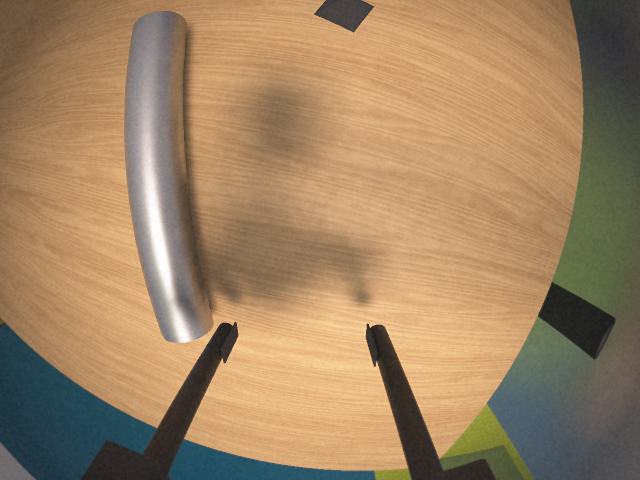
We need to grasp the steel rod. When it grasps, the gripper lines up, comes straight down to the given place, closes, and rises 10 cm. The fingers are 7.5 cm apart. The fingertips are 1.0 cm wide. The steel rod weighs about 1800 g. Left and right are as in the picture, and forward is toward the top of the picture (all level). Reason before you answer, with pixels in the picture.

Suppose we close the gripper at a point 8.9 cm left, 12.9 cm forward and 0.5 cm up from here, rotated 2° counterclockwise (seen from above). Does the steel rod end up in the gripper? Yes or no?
Open fingertips: [97, 125] and [195, 95]
Their height above the table: 3.3 cm
Way in: clear.
The fingers overlap it by 0.5 cm from their tips.
They meet a corner or a slope.
That's too steep for friction to hold.
Answer: No
